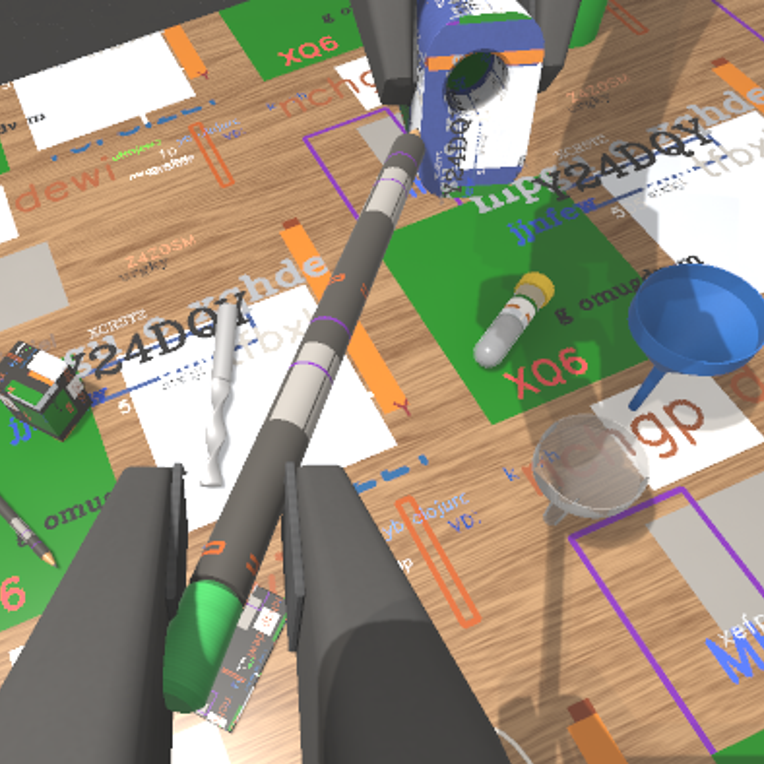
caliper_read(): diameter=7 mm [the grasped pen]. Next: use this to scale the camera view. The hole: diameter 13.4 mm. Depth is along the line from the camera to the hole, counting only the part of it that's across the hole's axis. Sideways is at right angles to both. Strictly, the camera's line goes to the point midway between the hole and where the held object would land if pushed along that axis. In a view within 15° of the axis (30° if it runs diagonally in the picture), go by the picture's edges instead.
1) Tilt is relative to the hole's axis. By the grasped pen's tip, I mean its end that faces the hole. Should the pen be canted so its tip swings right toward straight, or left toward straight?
Left

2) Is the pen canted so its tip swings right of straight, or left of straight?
Right

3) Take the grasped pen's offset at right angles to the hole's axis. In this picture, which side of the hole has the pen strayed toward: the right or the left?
It has strayed toward the left.

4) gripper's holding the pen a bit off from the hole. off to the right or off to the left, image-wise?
to the left
